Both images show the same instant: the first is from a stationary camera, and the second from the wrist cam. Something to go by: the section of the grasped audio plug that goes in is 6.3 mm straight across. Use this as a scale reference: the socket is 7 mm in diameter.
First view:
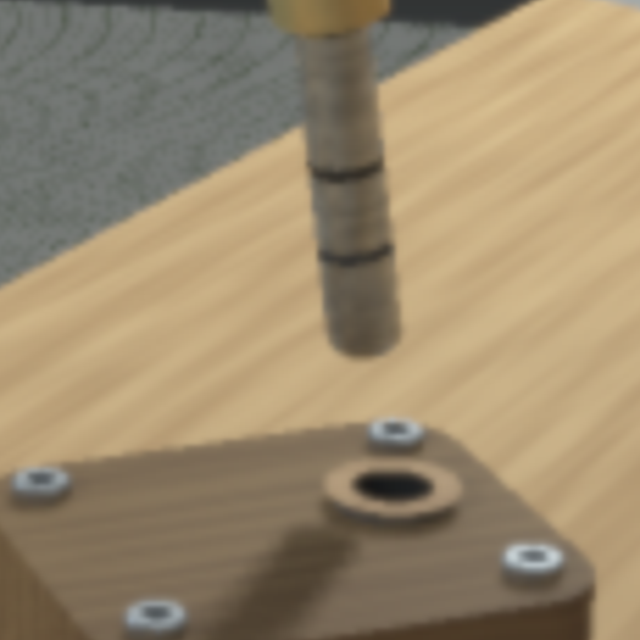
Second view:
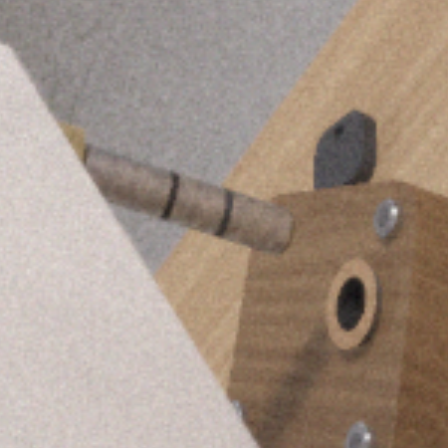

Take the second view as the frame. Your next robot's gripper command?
Swing the grasped audio plug's back end 8° towards the camera, pivoting on its leading end. Shift the grasped audio plug 6 mm down in the image and 1 mm towards the camera. Then push it straight in.
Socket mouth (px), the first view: (392, 486)
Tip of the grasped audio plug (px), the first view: (366, 347)
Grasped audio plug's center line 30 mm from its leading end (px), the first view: (329, 13)
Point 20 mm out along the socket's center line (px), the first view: (402, 263)
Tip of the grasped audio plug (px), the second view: (288, 234)
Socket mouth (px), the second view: (351, 303)
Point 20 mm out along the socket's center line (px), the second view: (215, 258)
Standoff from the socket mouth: 10 mm
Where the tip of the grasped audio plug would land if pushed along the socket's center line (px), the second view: (356, 257)
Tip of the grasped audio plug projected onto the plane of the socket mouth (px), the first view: (361, 459)
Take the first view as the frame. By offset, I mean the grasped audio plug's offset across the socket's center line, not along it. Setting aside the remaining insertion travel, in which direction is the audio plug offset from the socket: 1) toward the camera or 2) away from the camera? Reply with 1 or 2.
2
